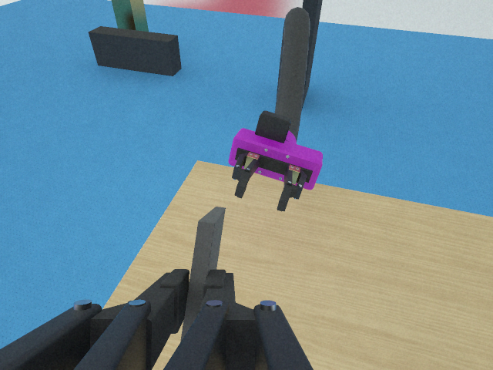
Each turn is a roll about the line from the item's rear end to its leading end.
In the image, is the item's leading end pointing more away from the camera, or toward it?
away
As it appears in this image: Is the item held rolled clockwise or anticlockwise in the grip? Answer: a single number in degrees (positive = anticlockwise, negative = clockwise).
-8
